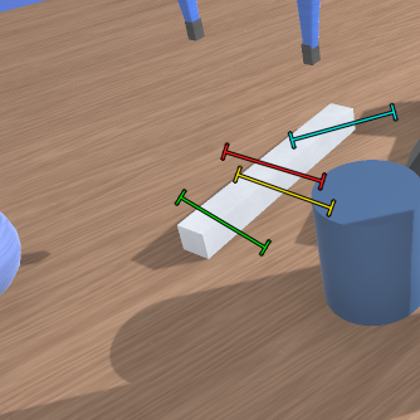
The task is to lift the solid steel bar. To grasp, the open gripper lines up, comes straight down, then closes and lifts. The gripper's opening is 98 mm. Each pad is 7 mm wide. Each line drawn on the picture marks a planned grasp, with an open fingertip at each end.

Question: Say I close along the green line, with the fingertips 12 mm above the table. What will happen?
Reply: It swings in the fingers, since they grip too far from its center of mass.
